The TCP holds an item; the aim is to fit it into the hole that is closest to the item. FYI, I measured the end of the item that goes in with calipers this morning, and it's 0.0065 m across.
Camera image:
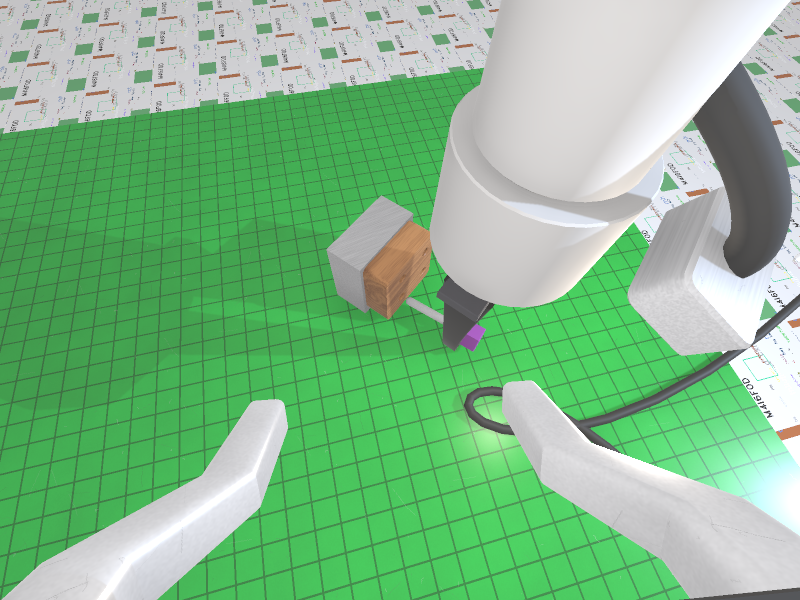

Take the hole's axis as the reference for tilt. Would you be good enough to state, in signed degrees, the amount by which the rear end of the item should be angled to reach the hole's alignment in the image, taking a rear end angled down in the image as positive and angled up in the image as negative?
+3°
